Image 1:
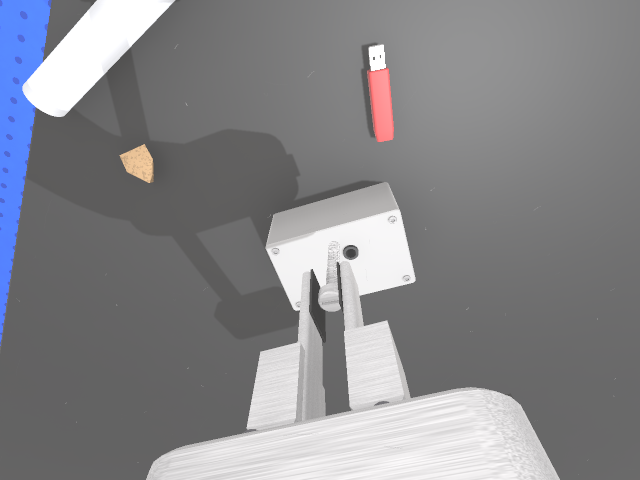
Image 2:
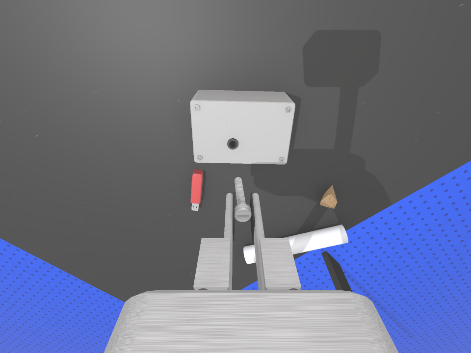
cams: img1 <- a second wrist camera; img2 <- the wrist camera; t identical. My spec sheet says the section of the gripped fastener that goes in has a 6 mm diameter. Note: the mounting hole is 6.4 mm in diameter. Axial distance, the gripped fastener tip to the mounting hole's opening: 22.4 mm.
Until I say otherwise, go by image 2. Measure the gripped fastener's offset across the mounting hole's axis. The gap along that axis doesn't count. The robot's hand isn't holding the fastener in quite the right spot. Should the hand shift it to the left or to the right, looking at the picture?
It should shift it to the left.
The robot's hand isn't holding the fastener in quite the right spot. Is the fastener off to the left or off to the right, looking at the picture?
It's off to the right.
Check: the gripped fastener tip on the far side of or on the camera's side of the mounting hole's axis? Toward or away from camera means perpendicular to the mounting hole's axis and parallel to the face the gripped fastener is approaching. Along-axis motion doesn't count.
Far side
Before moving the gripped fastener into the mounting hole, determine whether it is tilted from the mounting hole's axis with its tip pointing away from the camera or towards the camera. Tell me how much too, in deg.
0 degrees
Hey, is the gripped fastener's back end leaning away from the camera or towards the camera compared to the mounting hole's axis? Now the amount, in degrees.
0 degrees
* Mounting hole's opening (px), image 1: (350, 253)
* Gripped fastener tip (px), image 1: (334, 245)
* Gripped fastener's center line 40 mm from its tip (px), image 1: (331, 294)
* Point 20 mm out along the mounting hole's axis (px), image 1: (353, 272)
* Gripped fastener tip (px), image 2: (238, 180)
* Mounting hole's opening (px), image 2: (232, 144)
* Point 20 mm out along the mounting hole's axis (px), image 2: (232, 154)
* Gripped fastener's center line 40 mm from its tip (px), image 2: (242, 210)
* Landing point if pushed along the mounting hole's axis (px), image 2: (237, 167)
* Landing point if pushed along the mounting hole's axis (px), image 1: (332, 225)
